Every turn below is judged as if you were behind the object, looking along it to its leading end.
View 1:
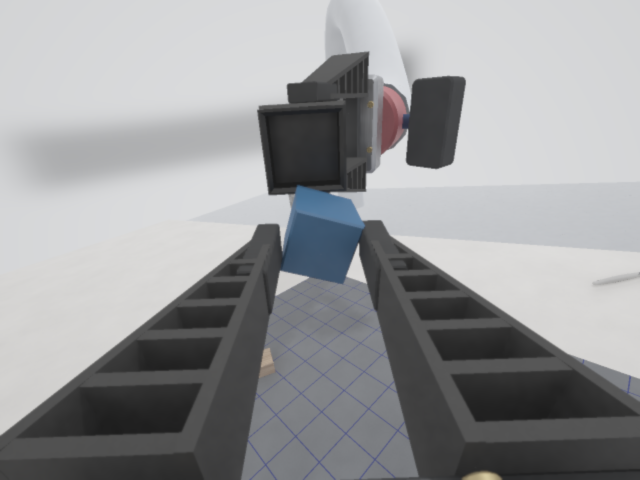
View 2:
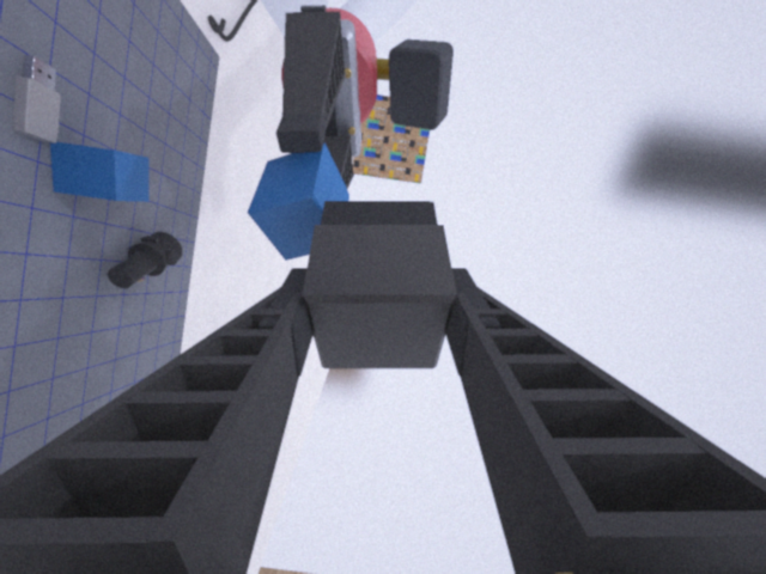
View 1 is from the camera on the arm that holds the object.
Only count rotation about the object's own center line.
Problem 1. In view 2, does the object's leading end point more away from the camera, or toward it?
toward
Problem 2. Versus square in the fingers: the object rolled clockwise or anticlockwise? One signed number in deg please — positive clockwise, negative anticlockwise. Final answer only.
18
